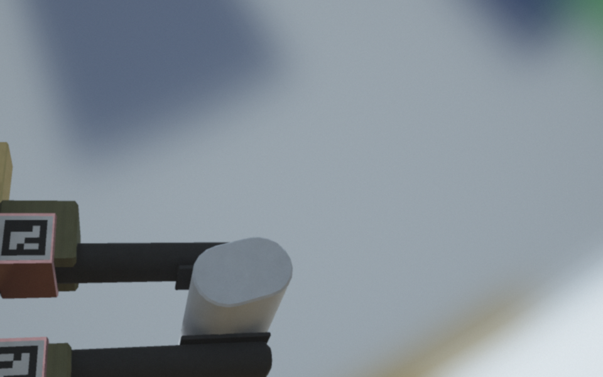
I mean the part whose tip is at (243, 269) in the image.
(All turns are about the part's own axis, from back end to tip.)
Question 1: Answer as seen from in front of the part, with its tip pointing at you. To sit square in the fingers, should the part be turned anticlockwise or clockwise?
Clockwise
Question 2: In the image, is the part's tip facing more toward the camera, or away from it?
Toward
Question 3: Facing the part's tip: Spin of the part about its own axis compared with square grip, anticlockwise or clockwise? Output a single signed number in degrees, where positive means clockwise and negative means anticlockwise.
-15
